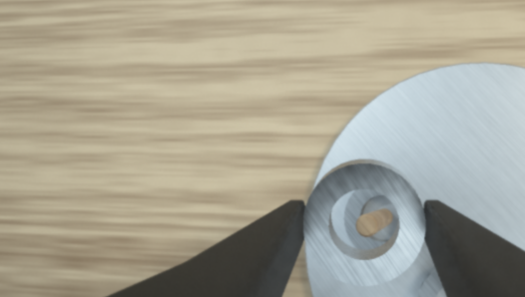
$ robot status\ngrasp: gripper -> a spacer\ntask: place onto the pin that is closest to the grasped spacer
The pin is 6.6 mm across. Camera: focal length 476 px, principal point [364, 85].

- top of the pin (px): [366, 225]
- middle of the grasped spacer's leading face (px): [364, 216]
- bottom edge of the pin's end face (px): [366, 235]
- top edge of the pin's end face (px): [366, 216]
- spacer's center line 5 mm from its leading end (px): [364, 222]
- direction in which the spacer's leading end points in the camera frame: [0.02, 0.00, 1.00]
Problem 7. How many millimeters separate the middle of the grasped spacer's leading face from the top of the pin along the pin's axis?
Unclear when looking along the axis: probably 18 to 33 mm. A look from the side would help.
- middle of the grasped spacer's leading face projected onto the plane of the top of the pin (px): [377, 211]
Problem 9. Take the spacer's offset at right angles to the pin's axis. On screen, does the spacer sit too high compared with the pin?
Yes
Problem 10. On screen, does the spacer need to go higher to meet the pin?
No
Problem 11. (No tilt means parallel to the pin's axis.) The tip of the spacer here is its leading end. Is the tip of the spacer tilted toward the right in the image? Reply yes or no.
no
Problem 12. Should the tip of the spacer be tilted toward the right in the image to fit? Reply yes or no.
yes
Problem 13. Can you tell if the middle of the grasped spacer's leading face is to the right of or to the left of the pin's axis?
right
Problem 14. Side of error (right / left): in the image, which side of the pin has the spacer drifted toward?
Right
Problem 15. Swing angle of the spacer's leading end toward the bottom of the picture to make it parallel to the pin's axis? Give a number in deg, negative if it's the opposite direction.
+12
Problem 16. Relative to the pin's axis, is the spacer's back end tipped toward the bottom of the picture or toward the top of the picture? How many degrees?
down, 12 degrees
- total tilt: 14 degrees
